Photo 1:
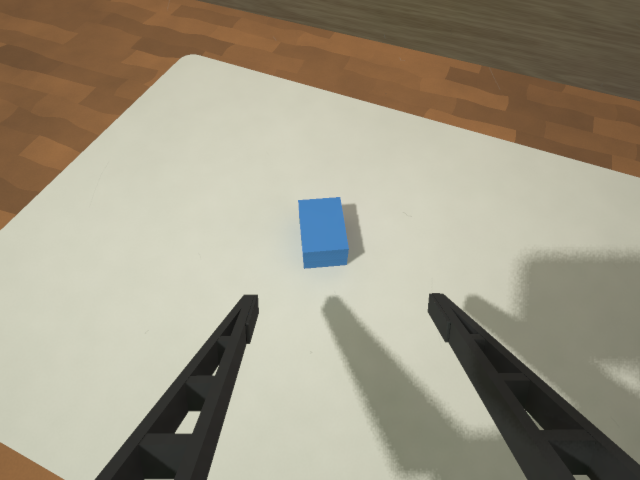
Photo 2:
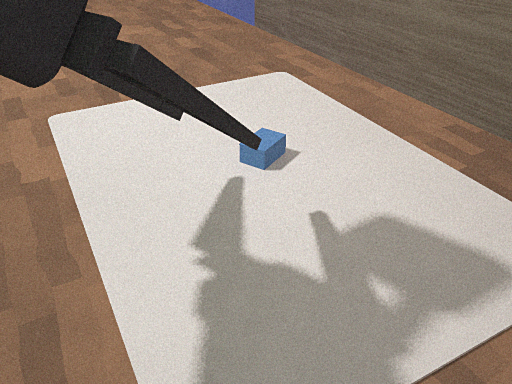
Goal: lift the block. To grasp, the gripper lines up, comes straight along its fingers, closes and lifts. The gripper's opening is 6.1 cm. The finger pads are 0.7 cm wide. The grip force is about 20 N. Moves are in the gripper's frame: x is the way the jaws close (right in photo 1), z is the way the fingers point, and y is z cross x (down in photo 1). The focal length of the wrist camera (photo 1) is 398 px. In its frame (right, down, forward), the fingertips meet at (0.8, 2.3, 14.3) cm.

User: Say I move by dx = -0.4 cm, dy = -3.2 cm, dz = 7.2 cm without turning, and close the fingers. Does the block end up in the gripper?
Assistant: No

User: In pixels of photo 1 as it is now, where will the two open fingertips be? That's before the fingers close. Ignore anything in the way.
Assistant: (266, 182) and (386, 181)
